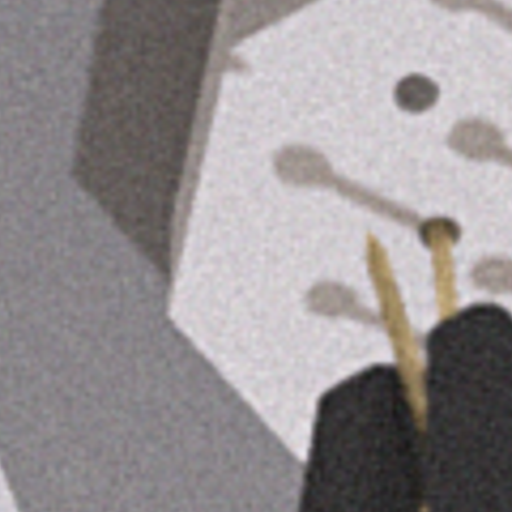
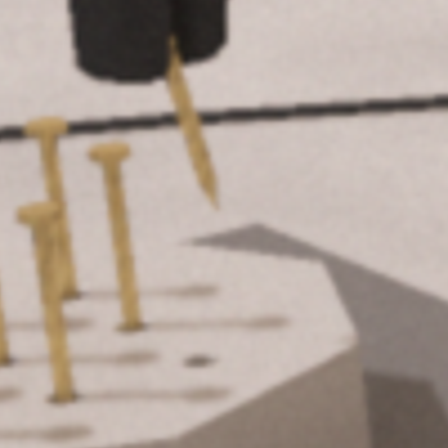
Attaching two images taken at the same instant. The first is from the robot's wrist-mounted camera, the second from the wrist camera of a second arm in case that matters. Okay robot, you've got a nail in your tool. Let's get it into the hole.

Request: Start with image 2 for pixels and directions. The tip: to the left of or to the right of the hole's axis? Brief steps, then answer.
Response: Tip at (217, 209), hole at (201, 360)
Gap along the axis ≈ 13.2 mm
Pushed straight in, it lands at (233, 342)
Its miss has a component of 34.3 px to the right
Scale that way ≈ 10.59 px/mm
Offset = 34.3 / 10.59 = 3.2 mm
Answer: Right

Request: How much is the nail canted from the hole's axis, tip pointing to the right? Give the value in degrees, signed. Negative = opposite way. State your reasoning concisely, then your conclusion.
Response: Tip at (217, 209)
10 mm back along its center line: (184, 108)
If it were straight, that would be at (204, 106)
The difference has a component of 19.8 px to the left
At about 10.84 px/mm, that's 19.8 / 10.84 = 1.8 mm
Its tail end leans asin(1.8 / 10) = 10° that way, so its tip points to the right
Answer: 10

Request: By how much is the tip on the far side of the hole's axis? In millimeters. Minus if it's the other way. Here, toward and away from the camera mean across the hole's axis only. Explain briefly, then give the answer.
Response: Image 2: tip at (217, 209), hole at (201, 360)
Image 1: tip at (368, 230), hole at (415, 94)
Let g be the gap along the axis, d the offset away from image 2's camera, and s the offset to the right in image 2
s ≈ 3.2 mm
In image 2 it looks 13.9 mm out along the axis: 0.95 g + 0.32 d = 13.9
In image 1 it looks 9.6 mm out along the axis: 0.56 g + 0.76 d - 0.33 s = 9.6
Solving: g = 13.2 mm, d = 4.3 mm
Answer: 4.3

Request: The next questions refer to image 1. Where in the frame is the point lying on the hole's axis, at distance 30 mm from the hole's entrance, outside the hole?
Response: (443, 344)

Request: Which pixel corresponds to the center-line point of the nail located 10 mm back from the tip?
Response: (397, 324)

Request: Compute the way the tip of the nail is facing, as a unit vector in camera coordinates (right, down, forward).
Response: [-0.23, -0.73, 0.64]

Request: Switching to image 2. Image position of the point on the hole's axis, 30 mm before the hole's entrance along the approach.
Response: (161, 47)

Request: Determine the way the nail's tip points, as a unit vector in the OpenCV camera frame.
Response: [0.25, 0.89, 0.37]

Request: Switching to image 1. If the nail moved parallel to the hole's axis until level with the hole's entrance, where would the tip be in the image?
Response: (360, 127)

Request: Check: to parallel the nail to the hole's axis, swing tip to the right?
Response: Yes

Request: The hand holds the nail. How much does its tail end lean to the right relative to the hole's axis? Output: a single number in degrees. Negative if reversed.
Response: 9

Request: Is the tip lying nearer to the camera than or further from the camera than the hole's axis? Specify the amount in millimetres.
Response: 2.7 mm further

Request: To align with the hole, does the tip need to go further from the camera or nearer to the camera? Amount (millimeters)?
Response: 2.7 mm nearer
